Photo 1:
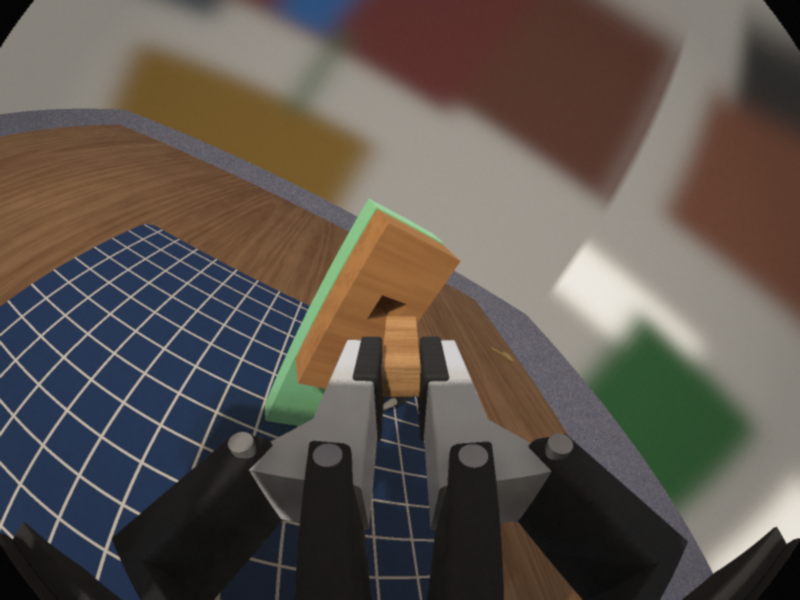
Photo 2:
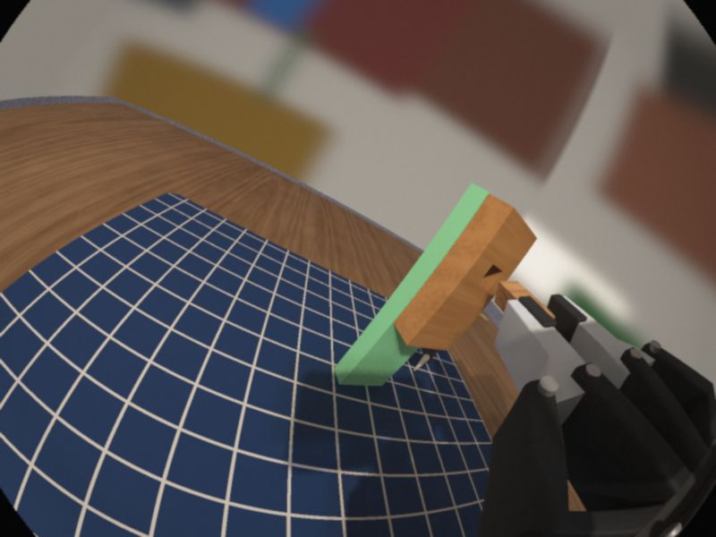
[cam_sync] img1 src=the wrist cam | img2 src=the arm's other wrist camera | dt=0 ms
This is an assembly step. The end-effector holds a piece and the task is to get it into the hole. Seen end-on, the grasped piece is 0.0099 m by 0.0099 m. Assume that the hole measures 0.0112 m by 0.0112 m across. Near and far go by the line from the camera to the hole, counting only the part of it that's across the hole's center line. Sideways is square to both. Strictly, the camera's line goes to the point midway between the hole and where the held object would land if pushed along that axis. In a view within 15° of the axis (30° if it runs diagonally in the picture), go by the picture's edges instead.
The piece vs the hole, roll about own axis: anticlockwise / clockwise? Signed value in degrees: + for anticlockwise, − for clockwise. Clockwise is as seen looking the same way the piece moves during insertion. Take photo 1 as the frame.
31
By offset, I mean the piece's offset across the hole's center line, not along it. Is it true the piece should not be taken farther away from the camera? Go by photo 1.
Yes
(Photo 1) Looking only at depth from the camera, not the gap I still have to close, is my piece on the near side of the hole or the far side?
It's on the far side.
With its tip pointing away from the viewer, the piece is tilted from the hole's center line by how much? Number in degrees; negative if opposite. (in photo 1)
18
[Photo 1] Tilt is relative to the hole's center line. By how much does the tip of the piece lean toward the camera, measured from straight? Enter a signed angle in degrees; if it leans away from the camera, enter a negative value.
-18°
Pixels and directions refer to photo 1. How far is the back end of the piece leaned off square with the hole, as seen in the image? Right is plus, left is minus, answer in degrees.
-13°
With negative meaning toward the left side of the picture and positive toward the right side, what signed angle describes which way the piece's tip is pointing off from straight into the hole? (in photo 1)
+13°
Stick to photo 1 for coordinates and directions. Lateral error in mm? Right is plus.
1.7 mm
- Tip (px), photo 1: (401, 329)
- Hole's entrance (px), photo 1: (387, 311)
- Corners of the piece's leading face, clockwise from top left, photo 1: (386, 316), (415, 316), (414, 341), (387, 341)
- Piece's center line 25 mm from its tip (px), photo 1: (400, 373)
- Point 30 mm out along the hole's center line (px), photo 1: (416, 371)
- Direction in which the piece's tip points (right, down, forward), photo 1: [0.01, -0.38, 0.92]
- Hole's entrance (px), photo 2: (490, 277)
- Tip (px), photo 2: (505, 291)
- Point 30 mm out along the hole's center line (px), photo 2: (536, 321)
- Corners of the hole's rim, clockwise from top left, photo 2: (493, 264), (502, 271), (488, 290), (477, 284)
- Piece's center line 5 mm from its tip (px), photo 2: (511, 296)
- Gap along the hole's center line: 9.0 mm
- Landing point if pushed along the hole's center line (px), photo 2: (493, 279)
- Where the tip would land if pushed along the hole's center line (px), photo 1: (393, 314)
